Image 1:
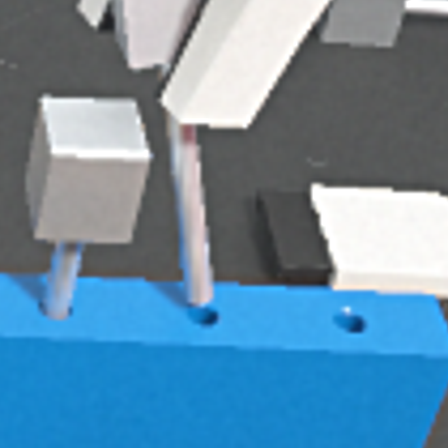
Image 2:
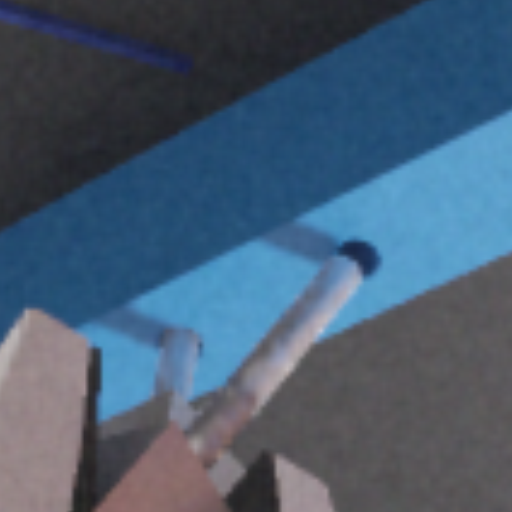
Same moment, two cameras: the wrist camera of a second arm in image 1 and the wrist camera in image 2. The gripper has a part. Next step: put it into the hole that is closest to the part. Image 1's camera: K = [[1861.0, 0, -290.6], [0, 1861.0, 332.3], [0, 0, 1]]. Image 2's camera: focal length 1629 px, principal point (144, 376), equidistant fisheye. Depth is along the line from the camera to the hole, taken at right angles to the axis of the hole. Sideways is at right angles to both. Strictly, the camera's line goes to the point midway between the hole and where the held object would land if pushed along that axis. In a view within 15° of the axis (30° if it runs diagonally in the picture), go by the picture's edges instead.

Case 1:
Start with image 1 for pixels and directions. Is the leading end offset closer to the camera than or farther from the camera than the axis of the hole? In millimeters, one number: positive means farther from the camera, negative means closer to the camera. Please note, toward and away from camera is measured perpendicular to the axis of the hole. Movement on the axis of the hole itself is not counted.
0
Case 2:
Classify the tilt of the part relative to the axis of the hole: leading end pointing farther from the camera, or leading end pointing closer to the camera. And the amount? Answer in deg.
closer, 9.5°
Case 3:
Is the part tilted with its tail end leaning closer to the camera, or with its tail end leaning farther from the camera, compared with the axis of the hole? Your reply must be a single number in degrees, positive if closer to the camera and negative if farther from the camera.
-9.5
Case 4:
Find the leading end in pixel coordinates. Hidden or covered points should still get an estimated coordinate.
(199, 298)
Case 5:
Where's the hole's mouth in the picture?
(203, 314)
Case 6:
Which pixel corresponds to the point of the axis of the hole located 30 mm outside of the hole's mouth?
(242, 179)
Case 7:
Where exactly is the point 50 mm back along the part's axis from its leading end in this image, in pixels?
(170, 31)
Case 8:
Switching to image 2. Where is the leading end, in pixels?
(342, 273)
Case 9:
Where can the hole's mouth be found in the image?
(355, 260)
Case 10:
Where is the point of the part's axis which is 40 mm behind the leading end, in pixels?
(189, 458)
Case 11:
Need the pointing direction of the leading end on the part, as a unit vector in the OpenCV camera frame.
[0.48, -0.52, 0.71]
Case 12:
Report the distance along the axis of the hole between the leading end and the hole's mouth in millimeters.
3 mm
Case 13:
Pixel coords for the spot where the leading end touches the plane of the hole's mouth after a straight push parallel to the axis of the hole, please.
(343, 258)
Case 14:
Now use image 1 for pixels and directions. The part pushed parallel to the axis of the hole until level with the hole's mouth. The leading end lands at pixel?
(195, 310)
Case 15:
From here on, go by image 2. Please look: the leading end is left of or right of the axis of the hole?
left
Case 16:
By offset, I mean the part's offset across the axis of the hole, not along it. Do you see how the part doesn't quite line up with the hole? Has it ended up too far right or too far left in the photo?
It's ended up too far left.
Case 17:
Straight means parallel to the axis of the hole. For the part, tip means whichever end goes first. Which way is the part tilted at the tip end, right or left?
Right
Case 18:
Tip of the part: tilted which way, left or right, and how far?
20.8° to the right
